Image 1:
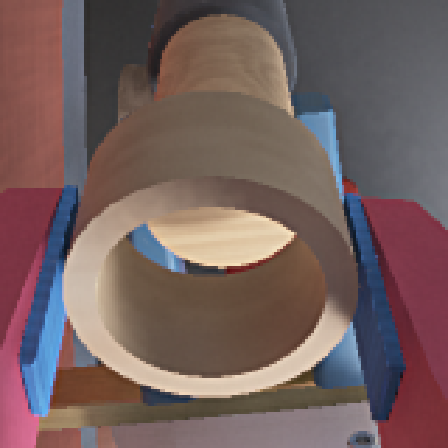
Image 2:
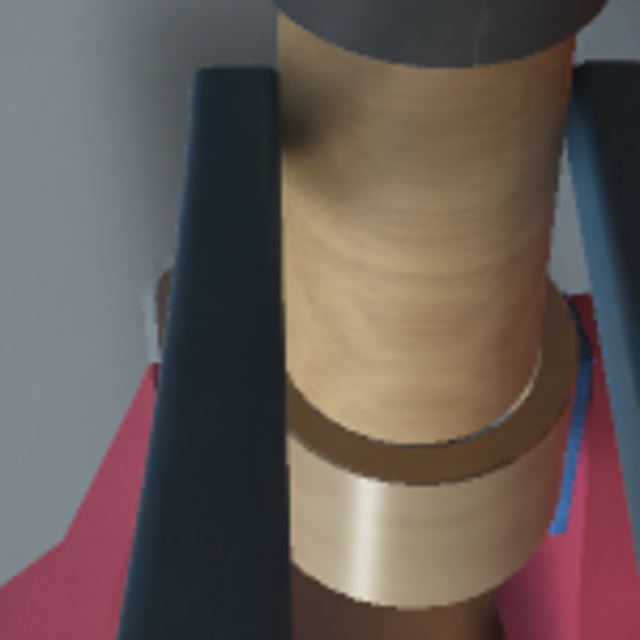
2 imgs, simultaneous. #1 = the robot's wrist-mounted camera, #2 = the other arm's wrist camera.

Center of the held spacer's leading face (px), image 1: x=210, y=202
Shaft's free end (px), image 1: x=225, y=203
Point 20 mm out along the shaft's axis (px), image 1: x=228, y=320
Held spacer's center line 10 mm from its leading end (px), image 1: x=210, y=261
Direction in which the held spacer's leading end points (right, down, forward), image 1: [-0.04, -0.69, 0.72]
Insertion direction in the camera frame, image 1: [-0.04, -0.69, 0.72]
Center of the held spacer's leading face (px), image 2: x=410, y=332
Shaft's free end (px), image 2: x=407, y=328
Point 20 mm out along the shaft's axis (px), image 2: x=397, y=491
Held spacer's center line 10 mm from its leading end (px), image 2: x=405, y=412
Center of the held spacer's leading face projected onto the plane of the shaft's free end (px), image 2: x=414, y=272
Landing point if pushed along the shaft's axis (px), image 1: x=210, y=167
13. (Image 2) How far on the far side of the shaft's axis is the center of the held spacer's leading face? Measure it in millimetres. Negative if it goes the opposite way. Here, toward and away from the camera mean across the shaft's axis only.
+5.5
